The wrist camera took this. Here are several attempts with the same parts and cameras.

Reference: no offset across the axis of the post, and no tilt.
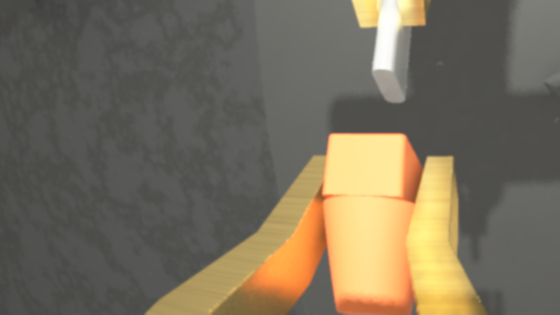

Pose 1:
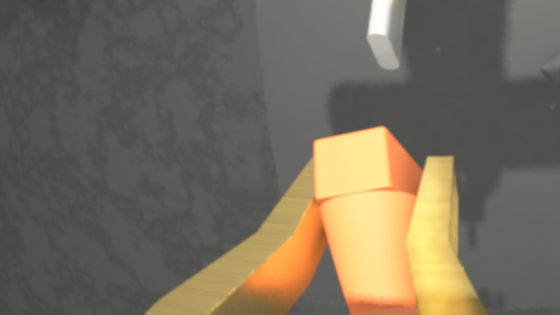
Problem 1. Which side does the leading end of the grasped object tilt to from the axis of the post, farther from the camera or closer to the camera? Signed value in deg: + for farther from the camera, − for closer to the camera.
+5
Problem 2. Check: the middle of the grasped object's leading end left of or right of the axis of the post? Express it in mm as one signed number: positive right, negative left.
0.0

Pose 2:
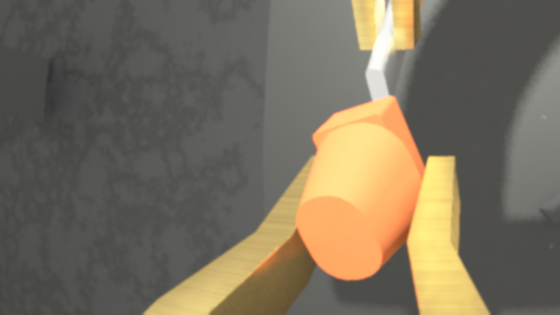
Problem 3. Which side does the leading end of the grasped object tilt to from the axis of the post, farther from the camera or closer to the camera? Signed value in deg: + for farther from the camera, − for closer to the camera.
+25
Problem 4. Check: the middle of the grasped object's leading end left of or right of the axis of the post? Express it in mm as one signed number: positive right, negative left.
+6.0

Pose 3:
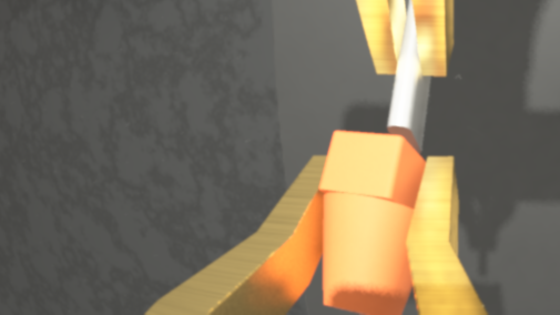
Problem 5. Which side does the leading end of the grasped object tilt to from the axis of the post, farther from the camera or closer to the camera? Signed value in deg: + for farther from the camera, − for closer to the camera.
-1
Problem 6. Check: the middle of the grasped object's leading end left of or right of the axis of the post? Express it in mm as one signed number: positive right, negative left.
-2.3

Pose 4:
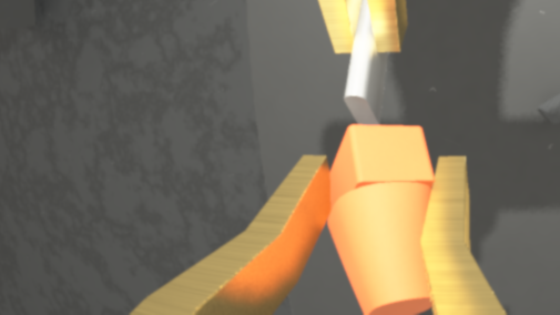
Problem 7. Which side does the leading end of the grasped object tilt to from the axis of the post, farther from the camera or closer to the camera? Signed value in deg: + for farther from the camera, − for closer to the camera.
+7
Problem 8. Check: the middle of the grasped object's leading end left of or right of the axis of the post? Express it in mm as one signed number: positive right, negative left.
+3.1

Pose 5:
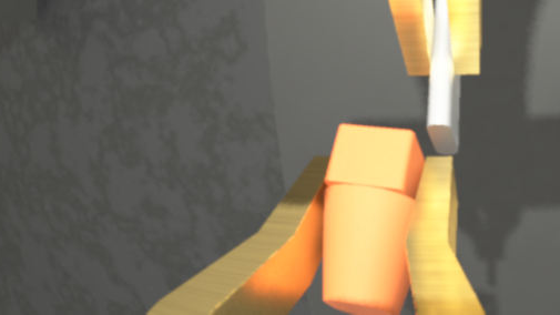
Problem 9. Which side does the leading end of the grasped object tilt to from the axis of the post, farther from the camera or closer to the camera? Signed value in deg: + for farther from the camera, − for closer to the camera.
+3
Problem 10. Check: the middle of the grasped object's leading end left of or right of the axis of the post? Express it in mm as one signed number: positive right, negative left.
-12.0

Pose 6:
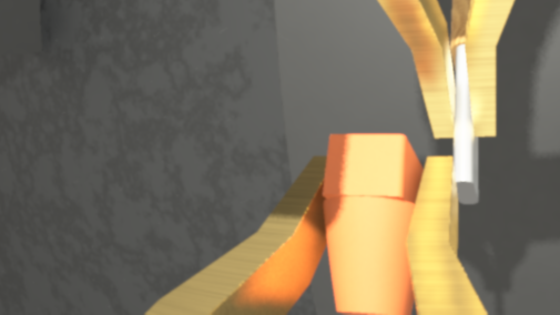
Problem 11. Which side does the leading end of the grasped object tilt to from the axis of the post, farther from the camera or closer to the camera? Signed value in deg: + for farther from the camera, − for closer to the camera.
-5
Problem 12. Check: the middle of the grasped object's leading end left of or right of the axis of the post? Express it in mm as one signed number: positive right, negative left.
-21.1

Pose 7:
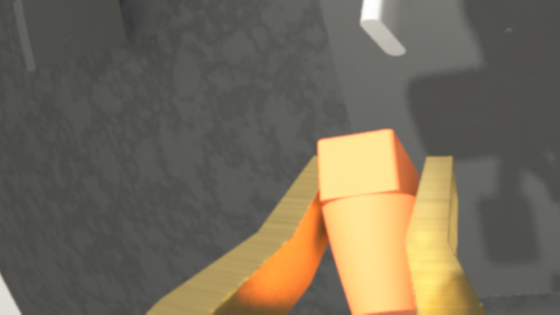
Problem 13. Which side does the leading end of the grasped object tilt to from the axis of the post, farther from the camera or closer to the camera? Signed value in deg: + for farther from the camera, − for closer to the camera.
+5
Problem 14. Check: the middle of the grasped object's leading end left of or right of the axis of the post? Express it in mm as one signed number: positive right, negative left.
-0.4
